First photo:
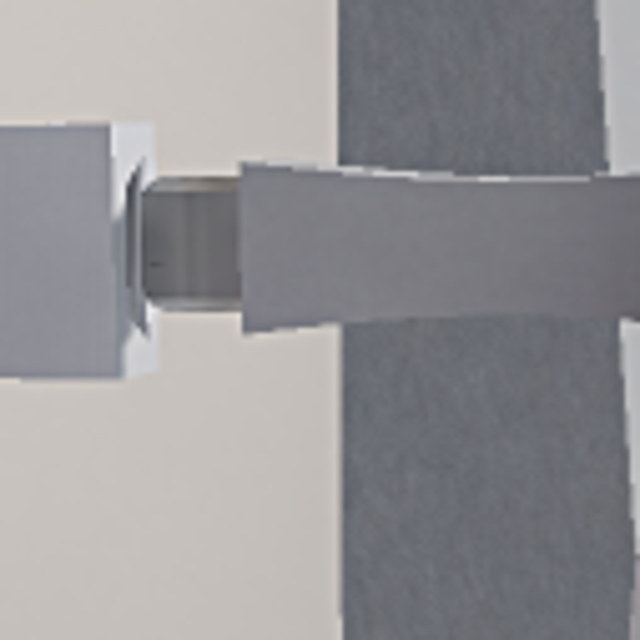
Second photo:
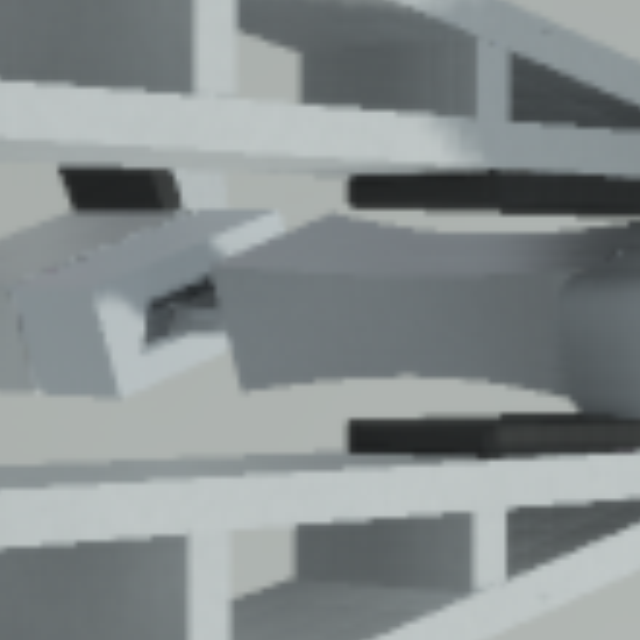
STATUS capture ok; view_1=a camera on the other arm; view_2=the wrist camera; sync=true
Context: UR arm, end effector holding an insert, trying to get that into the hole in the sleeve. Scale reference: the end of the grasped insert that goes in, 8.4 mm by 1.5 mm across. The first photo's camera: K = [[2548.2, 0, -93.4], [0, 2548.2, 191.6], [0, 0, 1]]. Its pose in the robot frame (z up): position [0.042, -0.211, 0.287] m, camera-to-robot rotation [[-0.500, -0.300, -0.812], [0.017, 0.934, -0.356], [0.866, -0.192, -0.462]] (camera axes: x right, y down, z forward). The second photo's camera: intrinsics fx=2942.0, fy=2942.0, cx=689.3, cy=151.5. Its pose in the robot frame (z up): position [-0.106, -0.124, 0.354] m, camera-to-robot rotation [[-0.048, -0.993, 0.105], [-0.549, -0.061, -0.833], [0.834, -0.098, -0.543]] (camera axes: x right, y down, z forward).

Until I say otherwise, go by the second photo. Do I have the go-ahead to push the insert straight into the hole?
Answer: Yes. It's lined up and straight, so slide it straight in.
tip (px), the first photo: (145, 244)
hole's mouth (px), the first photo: (136, 249)
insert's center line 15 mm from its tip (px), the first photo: (383, 244)
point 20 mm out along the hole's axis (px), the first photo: (456, 249)
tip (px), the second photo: (211, 299)
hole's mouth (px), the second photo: (202, 301)
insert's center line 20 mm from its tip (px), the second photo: (422, 304)
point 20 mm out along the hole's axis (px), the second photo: (412, 306)
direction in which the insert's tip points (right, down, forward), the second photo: [-0.73, 0.02, 0.68]
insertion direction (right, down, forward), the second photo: [-0.73, 0.02, 0.68]
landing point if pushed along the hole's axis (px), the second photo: (205, 299)
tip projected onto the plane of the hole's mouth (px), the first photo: (135, 244)
